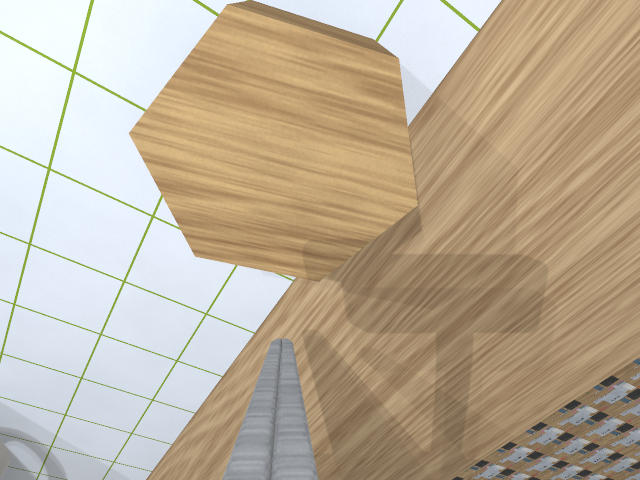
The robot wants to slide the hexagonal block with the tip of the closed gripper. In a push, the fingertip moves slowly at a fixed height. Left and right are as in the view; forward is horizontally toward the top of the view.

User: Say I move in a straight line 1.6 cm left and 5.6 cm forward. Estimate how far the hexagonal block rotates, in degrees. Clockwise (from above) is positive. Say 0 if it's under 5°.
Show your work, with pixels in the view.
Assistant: The push goes from [282, 342] to [219, 217].
In the view, it goes mostly up.
The center of mass is at [286, 145]. Projected to the push's height, it's at [284, 157].
The push's line passes left of the center of mass.
Pushing up, left of the center of mass, turns it clockwise.
Answer: 14

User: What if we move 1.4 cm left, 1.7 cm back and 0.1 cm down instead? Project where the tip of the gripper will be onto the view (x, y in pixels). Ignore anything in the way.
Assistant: [249, 369]
